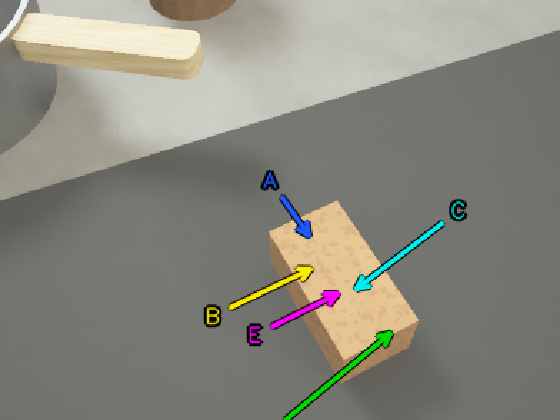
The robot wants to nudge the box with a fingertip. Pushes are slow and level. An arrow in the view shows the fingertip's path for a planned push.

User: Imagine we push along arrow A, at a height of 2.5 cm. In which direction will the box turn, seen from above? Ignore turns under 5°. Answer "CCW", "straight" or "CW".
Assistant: straight
